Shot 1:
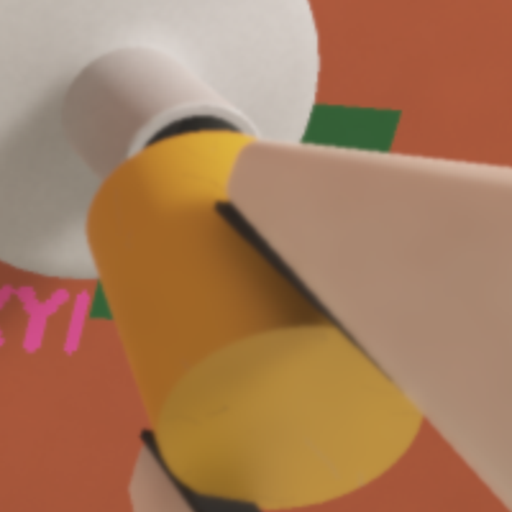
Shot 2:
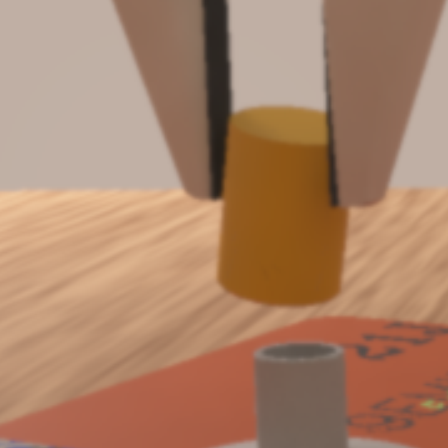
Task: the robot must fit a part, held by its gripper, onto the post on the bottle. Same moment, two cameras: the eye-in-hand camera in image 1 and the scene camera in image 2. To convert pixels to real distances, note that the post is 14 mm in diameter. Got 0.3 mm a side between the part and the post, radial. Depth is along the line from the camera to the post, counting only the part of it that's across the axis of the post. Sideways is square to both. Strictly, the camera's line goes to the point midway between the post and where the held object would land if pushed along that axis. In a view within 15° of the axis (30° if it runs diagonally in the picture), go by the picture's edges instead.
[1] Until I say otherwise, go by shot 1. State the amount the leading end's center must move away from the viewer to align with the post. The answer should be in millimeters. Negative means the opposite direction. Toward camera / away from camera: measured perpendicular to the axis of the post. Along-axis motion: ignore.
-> 4
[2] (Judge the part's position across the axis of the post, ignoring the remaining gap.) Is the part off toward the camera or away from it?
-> toward
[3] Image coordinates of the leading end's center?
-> (195, 217)
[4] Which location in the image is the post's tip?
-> (192, 170)
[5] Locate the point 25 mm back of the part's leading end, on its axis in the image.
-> (288, 420)
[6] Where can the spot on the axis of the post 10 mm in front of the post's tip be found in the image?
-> (241, 216)
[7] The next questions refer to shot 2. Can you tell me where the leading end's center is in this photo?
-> (278, 283)
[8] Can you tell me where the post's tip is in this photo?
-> (298, 351)
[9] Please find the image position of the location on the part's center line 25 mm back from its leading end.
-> (294, 124)
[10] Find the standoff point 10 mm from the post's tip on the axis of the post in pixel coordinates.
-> (296, 286)
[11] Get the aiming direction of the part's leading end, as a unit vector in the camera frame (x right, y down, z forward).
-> [-0.08, 0.94, 0.33]
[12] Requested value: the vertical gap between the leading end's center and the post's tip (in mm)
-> 11 mm
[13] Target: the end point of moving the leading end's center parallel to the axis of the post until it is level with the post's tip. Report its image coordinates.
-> (281, 357)
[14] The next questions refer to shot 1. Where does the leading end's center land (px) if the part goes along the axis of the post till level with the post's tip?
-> (144, 165)
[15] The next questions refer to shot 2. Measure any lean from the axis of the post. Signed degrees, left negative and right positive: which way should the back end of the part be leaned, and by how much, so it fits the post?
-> -8°
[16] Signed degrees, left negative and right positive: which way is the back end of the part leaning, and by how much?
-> +8°
